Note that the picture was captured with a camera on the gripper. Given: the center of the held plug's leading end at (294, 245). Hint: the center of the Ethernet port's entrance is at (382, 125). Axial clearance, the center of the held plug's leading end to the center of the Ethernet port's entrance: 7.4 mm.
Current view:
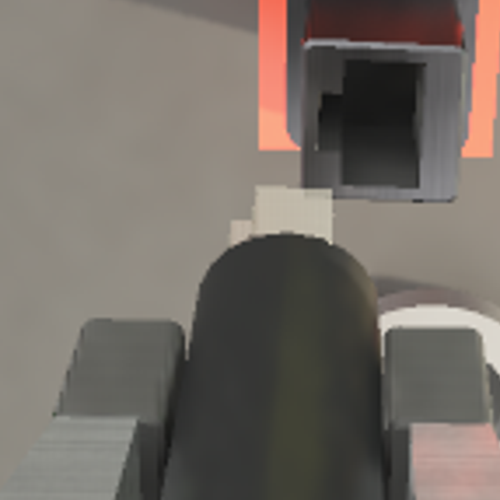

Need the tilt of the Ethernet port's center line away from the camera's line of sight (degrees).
22 degrees
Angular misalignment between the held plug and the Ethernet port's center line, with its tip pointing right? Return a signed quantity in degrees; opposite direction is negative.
0
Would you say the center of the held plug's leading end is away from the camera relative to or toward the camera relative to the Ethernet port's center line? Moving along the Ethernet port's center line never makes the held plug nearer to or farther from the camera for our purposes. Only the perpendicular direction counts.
away
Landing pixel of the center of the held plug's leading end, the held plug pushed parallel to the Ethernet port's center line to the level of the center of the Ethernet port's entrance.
(297, 211)
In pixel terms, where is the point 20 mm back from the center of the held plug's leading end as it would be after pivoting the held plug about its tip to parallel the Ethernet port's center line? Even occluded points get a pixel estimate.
(285, 357)
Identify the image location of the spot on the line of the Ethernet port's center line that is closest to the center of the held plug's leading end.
(383, 156)
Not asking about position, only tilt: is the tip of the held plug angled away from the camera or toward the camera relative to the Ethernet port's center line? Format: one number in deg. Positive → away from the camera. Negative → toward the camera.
-1
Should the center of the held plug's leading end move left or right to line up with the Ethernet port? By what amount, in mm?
right, 7.5 mm
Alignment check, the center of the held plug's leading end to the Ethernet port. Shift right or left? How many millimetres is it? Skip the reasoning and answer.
right, 7.5 mm
